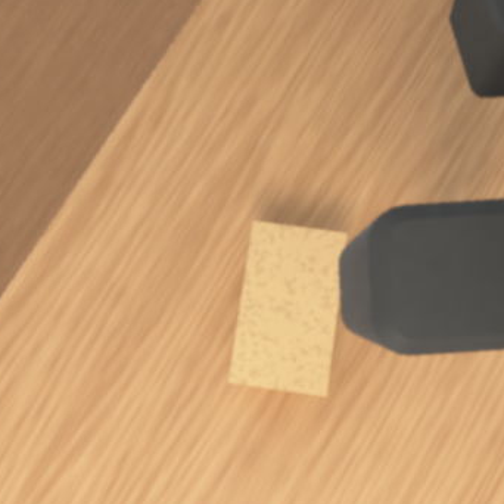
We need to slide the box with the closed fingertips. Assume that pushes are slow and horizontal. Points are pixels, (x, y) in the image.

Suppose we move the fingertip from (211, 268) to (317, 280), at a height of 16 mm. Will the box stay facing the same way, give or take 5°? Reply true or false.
false
